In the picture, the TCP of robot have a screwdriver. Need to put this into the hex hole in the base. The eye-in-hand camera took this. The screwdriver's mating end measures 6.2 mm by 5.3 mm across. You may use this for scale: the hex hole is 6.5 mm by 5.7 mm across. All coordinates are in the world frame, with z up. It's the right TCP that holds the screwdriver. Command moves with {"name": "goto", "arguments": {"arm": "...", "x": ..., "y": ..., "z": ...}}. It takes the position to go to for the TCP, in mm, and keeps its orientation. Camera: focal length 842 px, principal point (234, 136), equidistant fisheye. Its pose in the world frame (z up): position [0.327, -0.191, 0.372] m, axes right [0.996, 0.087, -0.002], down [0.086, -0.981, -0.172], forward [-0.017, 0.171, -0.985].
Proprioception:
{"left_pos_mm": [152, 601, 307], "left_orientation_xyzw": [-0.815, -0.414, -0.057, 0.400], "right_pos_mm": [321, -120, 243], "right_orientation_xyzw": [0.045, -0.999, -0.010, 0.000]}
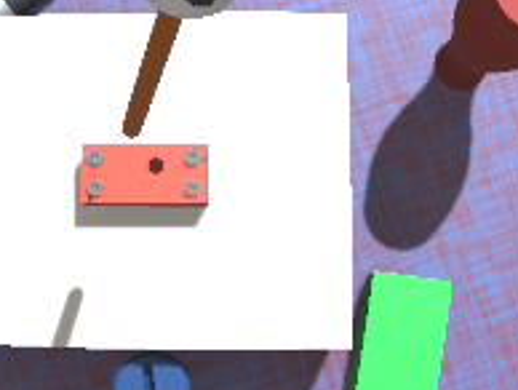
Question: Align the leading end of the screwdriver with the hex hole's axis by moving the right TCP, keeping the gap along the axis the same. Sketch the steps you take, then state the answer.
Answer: Now at [321, -120, 243]
Move by [2, -2, 0]
x: 321 + 2 = 323
y: -120 - 2 = -122
z: 243 + 0 = 243
Answer: {"name": "goto", "arguments": {"arm": "right", "x": 323, "y": -122, "z": 243}}
